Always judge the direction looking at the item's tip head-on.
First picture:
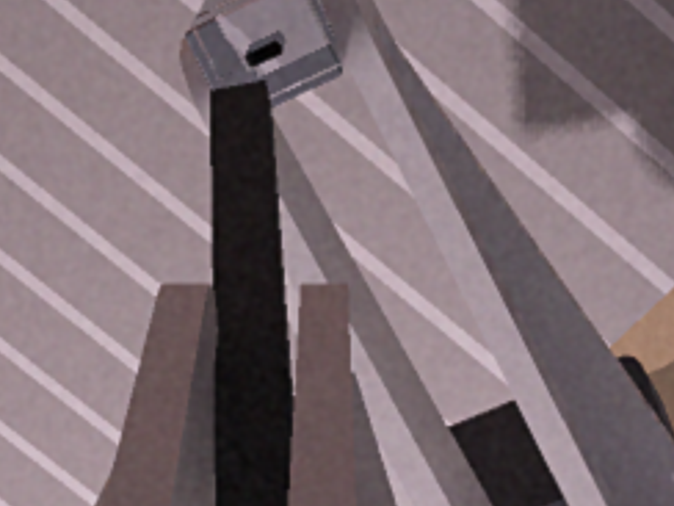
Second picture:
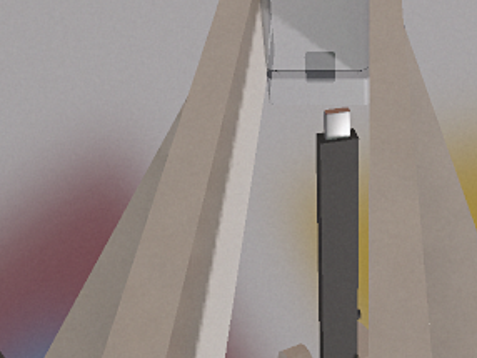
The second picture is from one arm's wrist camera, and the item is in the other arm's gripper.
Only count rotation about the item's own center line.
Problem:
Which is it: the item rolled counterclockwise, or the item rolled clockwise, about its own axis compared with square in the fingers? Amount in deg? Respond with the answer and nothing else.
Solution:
9° clockwise
